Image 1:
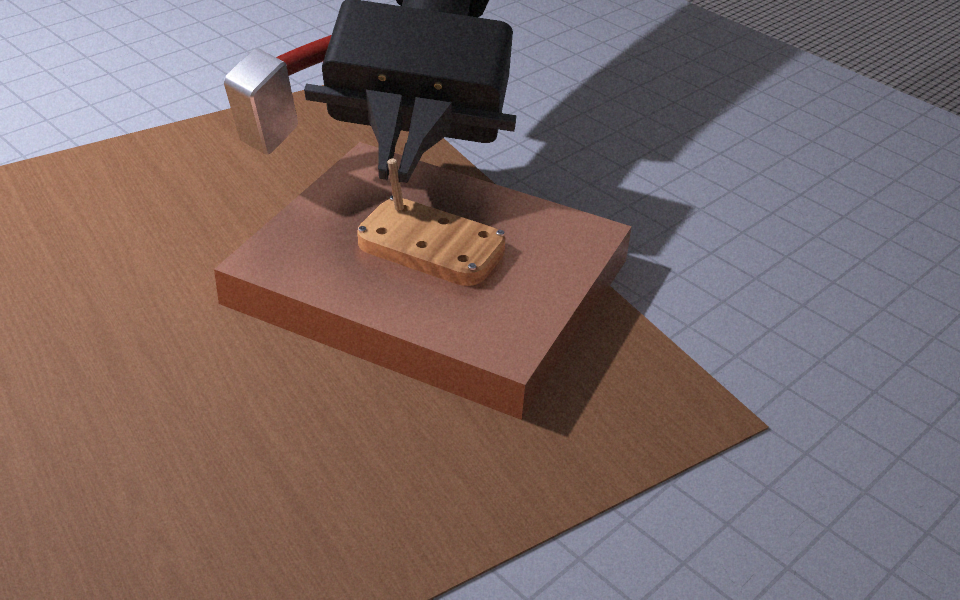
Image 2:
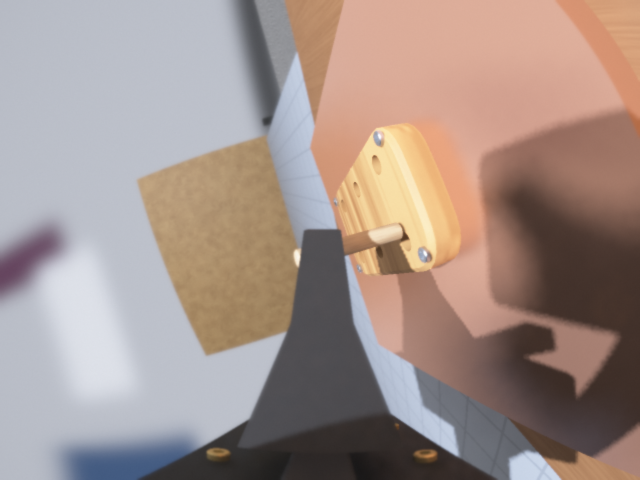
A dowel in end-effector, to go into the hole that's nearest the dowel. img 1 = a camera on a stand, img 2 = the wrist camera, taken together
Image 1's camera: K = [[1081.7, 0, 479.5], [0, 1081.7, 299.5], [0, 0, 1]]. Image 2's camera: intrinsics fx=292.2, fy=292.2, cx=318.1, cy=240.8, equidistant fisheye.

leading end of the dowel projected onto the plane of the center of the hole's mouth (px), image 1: (399, 210)
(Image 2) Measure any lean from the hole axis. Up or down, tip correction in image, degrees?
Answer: Up 2°
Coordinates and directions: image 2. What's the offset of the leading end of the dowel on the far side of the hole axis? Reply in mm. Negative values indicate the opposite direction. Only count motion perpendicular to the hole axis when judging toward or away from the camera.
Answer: -1.0
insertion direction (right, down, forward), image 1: [-0.05, 0.77, 0.64]
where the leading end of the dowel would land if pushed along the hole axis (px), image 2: (402, 229)
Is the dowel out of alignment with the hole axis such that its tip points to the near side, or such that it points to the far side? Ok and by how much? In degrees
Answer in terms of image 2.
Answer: 7 deg to the far side
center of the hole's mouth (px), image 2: (405, 241)
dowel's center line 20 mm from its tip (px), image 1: (395, 180)
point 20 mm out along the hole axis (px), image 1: (404, 180)
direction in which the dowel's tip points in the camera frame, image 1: [0.08, 0.78, 0.62]
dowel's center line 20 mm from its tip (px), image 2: (342, 246)
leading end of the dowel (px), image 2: (398, 230)
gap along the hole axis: 1.5 mm
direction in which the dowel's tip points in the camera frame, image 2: [0.93, -0.25, 0.28]
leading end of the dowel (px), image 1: (399, 208)
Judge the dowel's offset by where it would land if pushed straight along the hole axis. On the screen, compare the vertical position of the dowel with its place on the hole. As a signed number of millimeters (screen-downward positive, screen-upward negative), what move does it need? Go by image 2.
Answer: +4.0 mm
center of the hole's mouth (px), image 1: (404, 208)
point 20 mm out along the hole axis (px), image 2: (348, 261)
